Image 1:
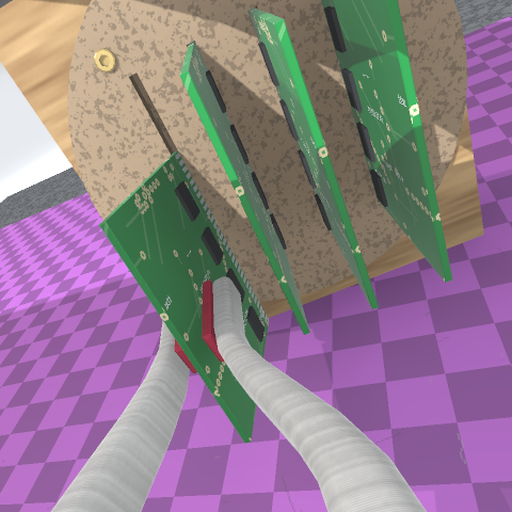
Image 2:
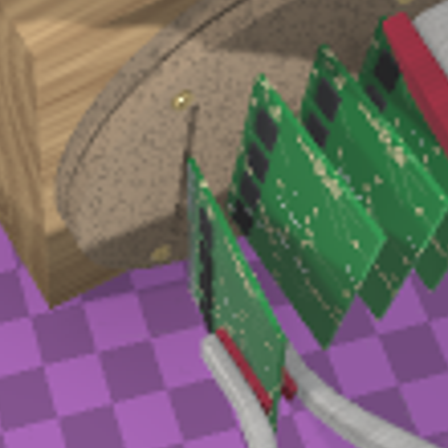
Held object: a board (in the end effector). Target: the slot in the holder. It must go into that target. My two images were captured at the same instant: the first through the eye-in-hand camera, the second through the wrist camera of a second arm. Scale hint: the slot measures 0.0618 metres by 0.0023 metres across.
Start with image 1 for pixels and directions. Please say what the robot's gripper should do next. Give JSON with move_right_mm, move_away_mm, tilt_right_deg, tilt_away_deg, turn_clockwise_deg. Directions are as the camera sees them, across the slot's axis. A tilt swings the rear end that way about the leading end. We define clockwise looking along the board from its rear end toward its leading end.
{"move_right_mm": -10.4, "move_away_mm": -18.1, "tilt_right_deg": 12, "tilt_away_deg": 2, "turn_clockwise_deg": 2}
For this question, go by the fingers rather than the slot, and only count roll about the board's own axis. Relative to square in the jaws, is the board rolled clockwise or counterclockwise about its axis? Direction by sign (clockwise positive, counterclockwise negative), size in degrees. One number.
1
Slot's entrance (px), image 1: [189, 181]
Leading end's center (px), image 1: [225, 243]
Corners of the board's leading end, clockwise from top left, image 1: [175, 156], [179, 153], [267, 317], [263, 318]
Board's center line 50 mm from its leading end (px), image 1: [186, 343]
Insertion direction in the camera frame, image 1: [-0.04, -0.58, 0.82]
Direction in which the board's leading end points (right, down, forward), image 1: [0.16, -0.53, 0.83]
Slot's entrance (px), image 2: [184, 177]
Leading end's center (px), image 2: [191, 229]
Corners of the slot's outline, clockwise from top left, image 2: [190, 108], [199, 103], [178, 234], [171, 237]
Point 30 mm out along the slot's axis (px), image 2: [252, 277]
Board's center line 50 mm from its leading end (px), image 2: [274, 397]
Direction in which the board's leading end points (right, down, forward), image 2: [-0.33, -0.78, 0.53]
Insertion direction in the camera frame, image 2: [-0.48, -0.78, 0.39]
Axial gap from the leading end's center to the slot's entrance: 4.3 mm
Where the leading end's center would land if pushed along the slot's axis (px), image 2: [182, 216]
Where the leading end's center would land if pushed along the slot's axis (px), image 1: [225, 237]
